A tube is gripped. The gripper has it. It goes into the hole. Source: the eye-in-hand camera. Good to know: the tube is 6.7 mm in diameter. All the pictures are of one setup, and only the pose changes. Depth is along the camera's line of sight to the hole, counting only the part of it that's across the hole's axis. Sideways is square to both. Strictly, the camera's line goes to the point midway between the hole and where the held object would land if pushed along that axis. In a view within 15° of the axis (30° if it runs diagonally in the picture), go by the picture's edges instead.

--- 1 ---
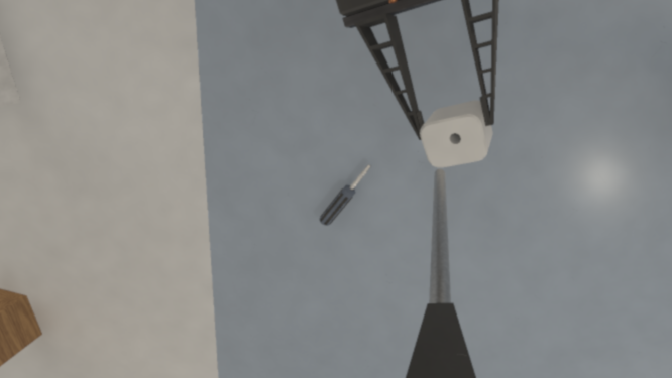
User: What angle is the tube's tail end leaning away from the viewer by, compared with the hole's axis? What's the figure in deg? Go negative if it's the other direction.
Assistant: -12
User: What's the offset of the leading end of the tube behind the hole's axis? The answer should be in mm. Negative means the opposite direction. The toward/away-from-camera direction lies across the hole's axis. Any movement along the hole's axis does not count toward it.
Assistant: +10.1
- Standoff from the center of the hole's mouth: 36.4 mm

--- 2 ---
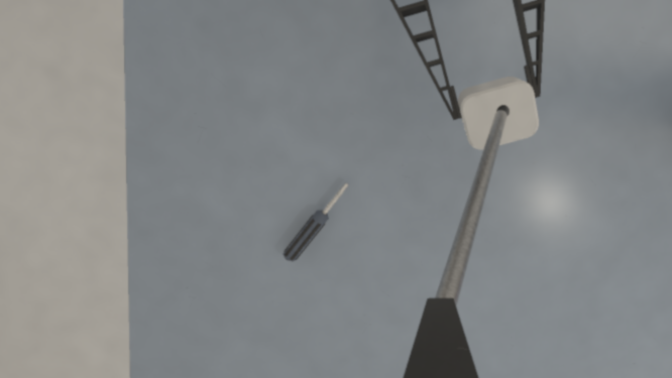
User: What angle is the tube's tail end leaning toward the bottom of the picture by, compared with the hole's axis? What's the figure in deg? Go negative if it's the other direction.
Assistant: +14
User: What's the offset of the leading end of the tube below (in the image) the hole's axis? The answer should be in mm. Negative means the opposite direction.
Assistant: +0.4
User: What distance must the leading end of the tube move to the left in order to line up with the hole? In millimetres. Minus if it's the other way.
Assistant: -3.0
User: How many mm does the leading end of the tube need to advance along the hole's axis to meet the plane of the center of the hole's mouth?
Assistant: Unclear from nearly end-on: probably 0 to 21 mm. A side view would settle it.

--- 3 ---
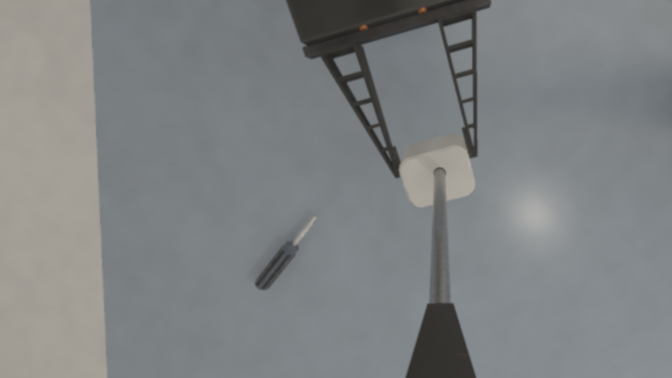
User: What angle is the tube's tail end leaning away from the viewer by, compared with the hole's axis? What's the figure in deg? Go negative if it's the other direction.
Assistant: 0
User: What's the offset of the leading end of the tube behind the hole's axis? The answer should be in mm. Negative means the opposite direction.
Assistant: 0.0
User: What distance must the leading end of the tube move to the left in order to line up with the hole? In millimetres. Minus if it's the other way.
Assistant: 0.0
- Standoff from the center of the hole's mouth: 1.9 mm

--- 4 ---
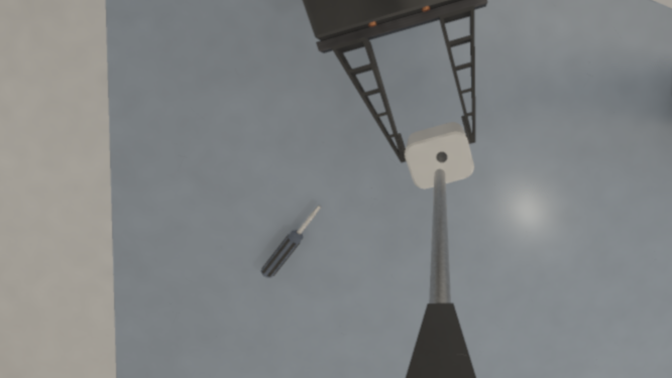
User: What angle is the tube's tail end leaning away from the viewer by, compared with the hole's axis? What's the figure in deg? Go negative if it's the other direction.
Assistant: 0
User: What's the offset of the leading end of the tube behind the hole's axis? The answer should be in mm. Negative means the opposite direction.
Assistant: +2.7
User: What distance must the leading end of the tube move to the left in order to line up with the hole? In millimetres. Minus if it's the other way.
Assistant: -2.3
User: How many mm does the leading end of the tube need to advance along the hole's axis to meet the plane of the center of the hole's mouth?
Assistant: Unclear at this size: probably 11 to 38 mm. A closer look would help.
